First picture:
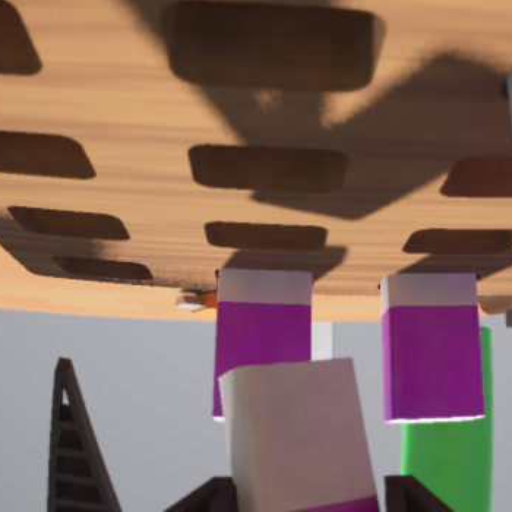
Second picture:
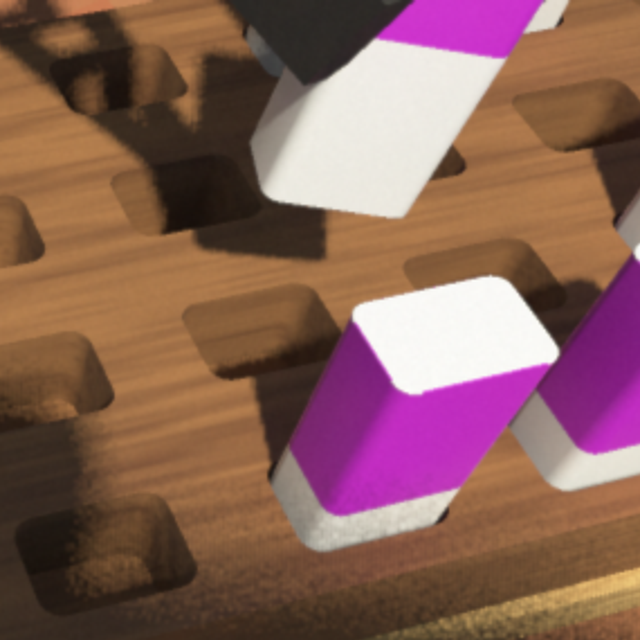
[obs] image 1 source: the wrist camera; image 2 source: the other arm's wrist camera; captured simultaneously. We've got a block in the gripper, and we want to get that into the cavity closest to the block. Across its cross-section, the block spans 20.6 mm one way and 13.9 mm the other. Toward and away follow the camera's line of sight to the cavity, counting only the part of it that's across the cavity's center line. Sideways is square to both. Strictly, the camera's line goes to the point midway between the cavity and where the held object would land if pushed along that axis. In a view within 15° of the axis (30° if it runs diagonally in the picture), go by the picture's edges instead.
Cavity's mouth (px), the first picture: [266, 237]
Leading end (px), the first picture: [284, 368]
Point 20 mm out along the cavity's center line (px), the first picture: [262, 344]
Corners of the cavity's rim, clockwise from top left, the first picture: [202, 220], [330, 226], [323, 252], [208, 247]
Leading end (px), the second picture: [327, 176]
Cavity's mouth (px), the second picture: [263, 330]
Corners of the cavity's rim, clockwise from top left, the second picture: [175, 307], [308, 279], [355, 353], [216, 384]
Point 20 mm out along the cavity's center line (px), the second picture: [304, 229]
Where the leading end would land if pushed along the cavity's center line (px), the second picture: [275, 305]
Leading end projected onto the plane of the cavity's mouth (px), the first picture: [287, 231]
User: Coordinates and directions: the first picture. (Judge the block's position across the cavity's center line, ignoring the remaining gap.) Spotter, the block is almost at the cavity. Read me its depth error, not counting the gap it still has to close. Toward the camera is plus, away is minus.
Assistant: +4.2 mm
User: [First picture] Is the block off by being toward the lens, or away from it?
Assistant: Toward the lens, 4.2 mm.
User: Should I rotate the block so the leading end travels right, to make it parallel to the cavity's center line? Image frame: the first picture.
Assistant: Yes
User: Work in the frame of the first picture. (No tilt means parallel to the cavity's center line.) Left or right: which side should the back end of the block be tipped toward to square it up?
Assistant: Left
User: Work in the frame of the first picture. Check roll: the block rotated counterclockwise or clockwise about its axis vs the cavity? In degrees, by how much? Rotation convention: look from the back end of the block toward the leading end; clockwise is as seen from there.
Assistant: Clockwise, 17°
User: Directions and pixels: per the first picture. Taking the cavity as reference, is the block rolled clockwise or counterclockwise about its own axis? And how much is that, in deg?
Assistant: Clockwise, 17°
